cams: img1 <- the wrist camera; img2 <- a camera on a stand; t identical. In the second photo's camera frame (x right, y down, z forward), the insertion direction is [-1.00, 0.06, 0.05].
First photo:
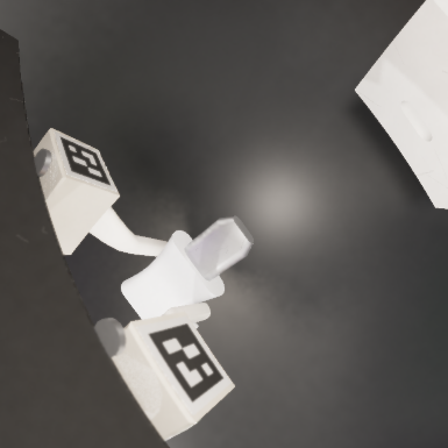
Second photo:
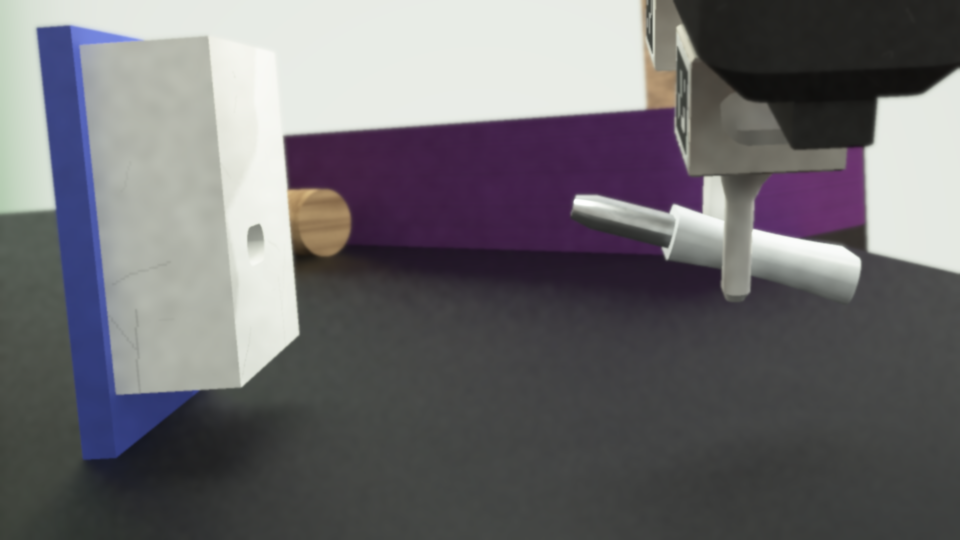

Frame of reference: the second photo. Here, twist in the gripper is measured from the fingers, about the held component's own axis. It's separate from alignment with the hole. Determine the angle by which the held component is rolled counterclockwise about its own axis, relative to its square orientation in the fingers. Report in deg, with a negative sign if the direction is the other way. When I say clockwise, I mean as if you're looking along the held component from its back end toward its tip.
-17

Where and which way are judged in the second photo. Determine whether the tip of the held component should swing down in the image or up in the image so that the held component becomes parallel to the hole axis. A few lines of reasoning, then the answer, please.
Tip at (573, 206)
30 mm back along its center line: (745, 250)
If it were straight, that would be at (750, 195)
The difference has a component of 54.6 px down in the image
At about 5.91 px/mm, that's 54.6 / 5.91 = 9.2 mm
Its back end leans asin(9.2 / 30) = 18° that way, so its tip points up in the image
Answer: down

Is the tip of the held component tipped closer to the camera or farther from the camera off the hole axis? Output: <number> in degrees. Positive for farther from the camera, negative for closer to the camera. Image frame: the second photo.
1

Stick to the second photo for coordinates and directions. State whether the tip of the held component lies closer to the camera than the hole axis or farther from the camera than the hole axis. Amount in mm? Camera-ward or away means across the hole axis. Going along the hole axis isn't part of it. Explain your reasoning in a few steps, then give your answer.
The second photo: tip at (573, 206), hole at (256, 244)
The first photo: tip at (243, 229), hole at (416, 121)
Let g be the gap along the axis, d the offset away from the second photo's camera, and s the offset downward in the second photo
s ≈ -2.9 mm
In the second photo it looks 53.6 mm out along the axis: 0.97 g + 0.23 d = 53.6
In the first photo it looks -3.7 mm across the axis (down is positive): 0.99 d - 0.14 s = -3.7
Solving: g = 56.2 mm, d = -4.1 mm
Answer: closer, 4.1 mm
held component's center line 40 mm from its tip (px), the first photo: (154, 297)
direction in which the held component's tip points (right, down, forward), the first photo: [0.78, -0.46, -0.43]
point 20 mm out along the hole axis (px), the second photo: (368, 236)
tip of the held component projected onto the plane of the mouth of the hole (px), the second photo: (249, 228)
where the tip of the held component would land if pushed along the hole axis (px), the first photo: (413, 106)
